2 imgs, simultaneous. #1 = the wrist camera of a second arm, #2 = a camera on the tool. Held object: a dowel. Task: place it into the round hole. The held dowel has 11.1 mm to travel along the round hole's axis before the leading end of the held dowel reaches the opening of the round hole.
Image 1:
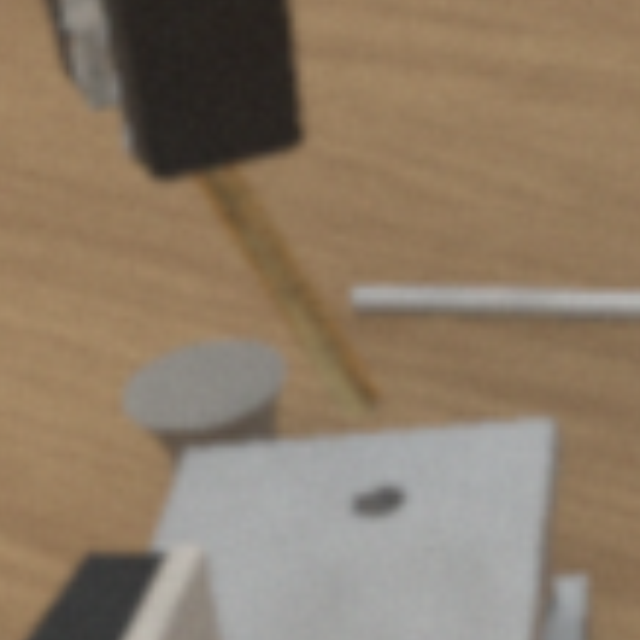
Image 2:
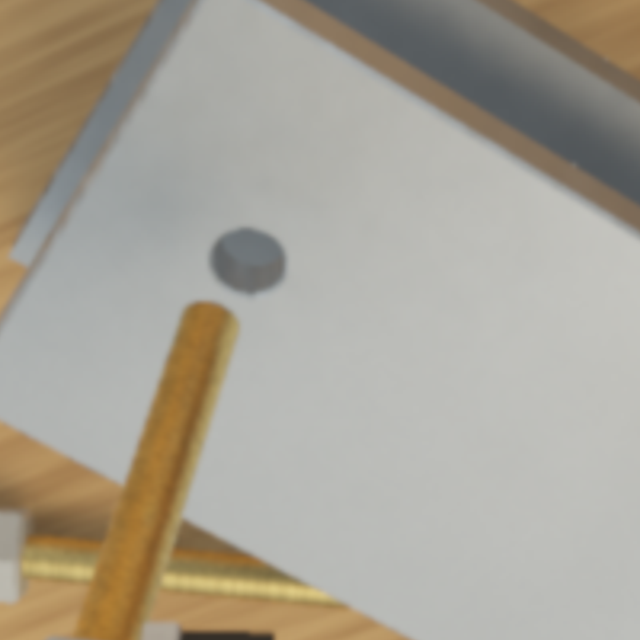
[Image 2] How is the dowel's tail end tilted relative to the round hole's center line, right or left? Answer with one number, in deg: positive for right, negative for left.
-4
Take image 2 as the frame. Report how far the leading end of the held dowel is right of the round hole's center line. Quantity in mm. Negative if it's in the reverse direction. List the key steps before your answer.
Tip at (212, 315), round hole at (248, 263)
Gap along the axis ≈ 11.1 mm
Pushed straight in, it lands at (229, 244)
Its miss has a component of 23.0 px left
Scale that way ≈ 12.54 px/mm
Offset = 23.0 / 12.54 = 1.8 mm
=> -1.8
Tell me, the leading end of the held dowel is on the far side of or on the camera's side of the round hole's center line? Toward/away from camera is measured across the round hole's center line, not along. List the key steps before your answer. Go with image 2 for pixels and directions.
Image 2: tip at (212, 315), round hole at (248, 263)
Image 1: tip at (366, 408), round hole at (378, 500)
Let g be the gap along the axis, d the offset away from image 2's camera, and s the offset to the right in image 2
s ≈ -1.8 mm
In image 2 it looks 4.4 mm out along the axis: 0.5 g + 0.87 d + 0.01 s = 4.4
In image 1 it looks 10.2 mm out along the axis: 0.82 g - 0.03 d - 0.56 s = 10.2
Solving: g = 11.2 mm, d = -1.3 mm
=> Camera's side
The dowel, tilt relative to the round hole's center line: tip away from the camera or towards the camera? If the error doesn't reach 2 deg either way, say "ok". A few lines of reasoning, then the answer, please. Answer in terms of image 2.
If it were straight, the dowel would be seen about 32° from end-on
It's seen about 47° from end-on
Its tail end leans 47 - 32 = 15° away from the camera, so its tip points towards the camera
=> Towards
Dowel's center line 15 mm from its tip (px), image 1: (298, 301)
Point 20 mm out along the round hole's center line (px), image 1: (339, 351)
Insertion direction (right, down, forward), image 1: [0.08, 0.79, 0.61]
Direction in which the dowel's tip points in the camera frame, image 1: [0.36, 0.72, 0.60]
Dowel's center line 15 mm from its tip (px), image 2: (165, 462)
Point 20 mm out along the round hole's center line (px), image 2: (219, 398)
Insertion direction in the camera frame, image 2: [0.08, -0.62, 0.78]
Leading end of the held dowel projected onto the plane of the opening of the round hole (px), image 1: (387, 489)
